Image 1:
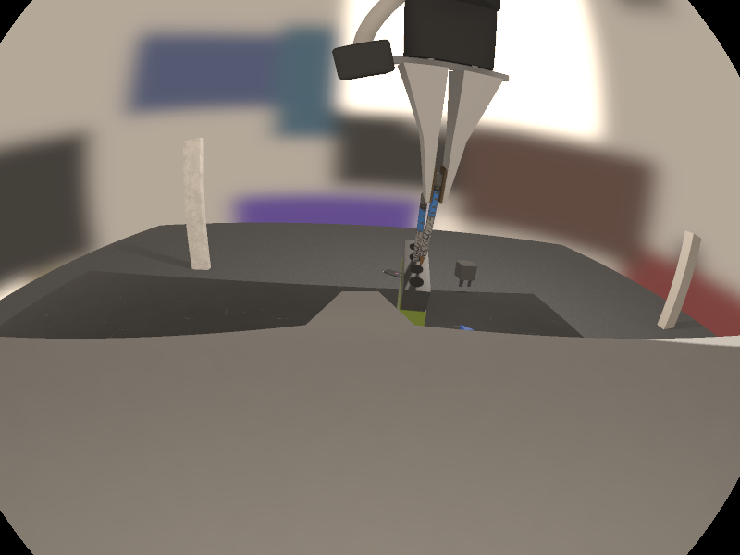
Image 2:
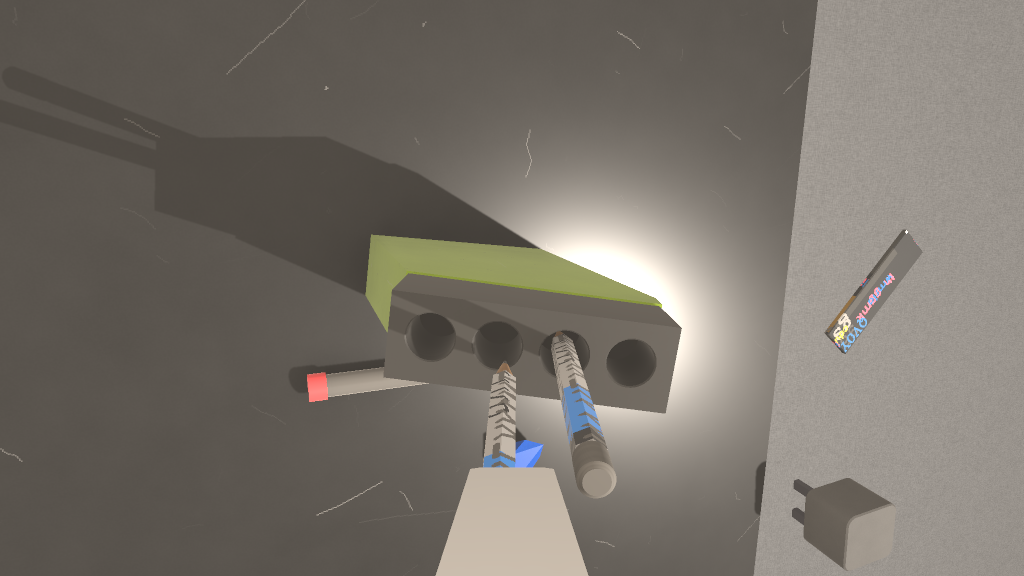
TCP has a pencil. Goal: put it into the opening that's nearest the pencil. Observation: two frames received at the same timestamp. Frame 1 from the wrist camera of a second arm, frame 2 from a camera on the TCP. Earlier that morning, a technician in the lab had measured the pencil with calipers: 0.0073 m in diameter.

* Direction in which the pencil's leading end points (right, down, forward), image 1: [-0.03, 0.74, 0.67]
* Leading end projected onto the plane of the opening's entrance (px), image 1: (420, 267)
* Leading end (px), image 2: (504, 361)
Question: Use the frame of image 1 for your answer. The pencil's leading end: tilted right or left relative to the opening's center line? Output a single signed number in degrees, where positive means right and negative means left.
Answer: -2.1
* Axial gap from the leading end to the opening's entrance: 0 mm
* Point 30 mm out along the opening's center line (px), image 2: (494, 378)
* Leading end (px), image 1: (420, 267)
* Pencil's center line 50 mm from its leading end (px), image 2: (500, 437)
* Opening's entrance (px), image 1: (416, 268)
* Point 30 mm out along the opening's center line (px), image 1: (419, 245)
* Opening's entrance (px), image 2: (497, 345)
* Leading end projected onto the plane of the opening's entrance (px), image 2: (504, 361)
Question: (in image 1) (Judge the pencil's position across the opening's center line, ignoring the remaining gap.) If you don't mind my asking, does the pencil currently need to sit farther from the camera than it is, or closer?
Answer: closer
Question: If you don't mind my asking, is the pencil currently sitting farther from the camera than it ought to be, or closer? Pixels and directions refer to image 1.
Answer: farther
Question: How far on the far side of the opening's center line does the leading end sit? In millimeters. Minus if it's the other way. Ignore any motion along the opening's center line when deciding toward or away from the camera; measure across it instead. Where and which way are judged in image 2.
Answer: 5
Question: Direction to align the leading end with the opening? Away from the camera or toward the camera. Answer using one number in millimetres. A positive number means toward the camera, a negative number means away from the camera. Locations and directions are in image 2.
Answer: 5
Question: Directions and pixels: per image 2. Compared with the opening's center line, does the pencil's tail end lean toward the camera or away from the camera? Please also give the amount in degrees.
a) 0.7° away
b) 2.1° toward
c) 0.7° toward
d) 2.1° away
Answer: d
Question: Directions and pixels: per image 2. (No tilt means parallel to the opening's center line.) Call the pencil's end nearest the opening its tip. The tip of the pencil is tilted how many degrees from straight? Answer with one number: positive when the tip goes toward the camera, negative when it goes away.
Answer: +2.1°
